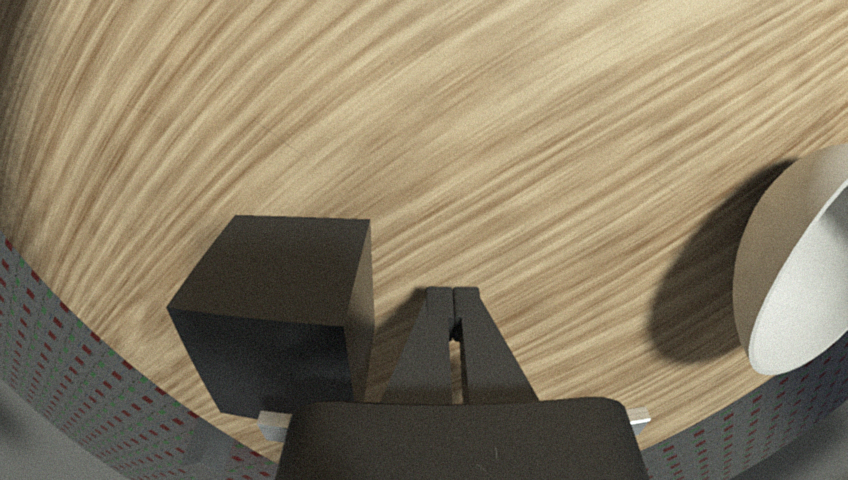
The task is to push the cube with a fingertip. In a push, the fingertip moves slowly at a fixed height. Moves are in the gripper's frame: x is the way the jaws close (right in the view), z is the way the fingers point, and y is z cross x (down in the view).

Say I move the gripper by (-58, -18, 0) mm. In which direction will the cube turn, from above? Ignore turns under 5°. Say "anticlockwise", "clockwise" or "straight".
anticlockwise
